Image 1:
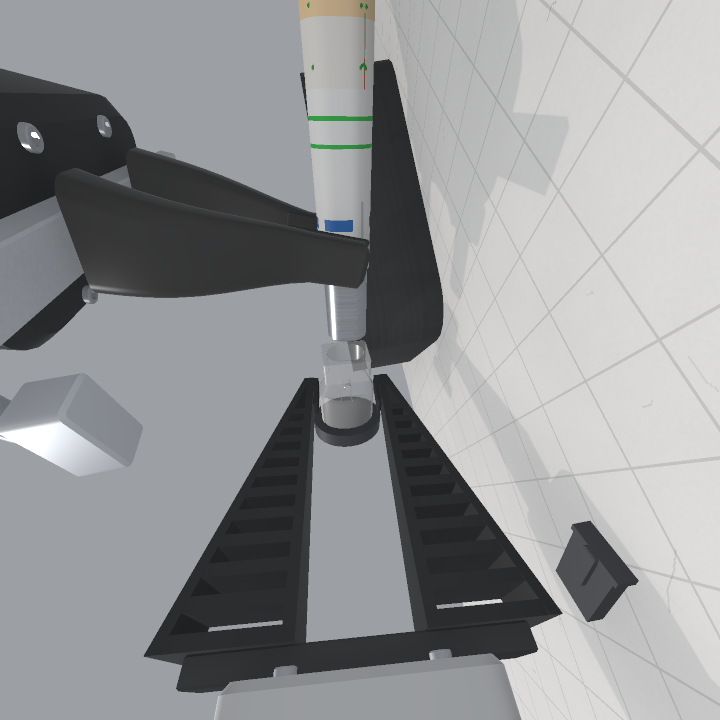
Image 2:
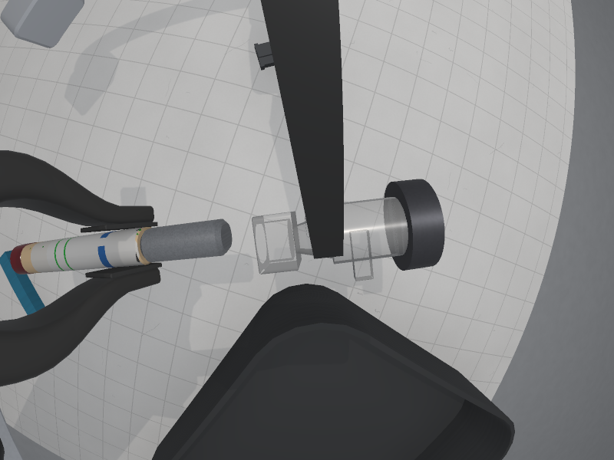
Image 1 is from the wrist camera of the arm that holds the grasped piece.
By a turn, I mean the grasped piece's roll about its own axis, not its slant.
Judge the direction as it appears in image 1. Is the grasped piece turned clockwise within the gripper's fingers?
no

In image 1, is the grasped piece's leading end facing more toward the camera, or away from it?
toward
